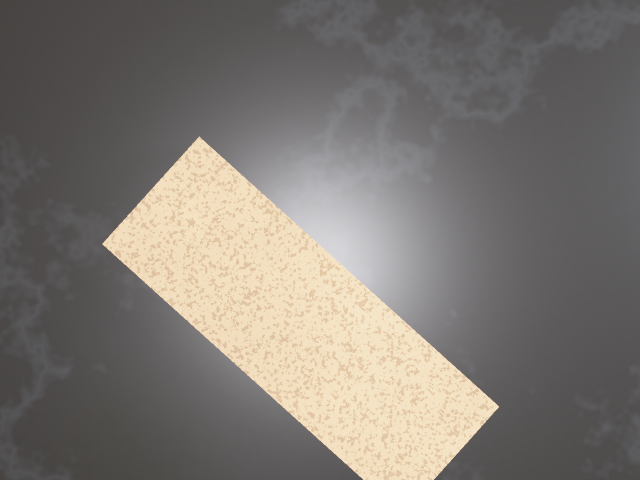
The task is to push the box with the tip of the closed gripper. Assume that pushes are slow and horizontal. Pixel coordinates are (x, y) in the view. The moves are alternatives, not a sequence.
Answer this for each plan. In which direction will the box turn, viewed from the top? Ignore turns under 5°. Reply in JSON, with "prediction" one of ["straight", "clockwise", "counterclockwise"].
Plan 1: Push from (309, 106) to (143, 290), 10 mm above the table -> {"prediction": "counterclockwise"}
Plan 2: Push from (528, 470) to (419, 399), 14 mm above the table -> {"prediction": "straight"}
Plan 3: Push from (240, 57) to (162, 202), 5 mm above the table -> {"prediction": "counterclockwise"}
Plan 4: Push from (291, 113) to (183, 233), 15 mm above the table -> {"prediction": "counterclockwise"}
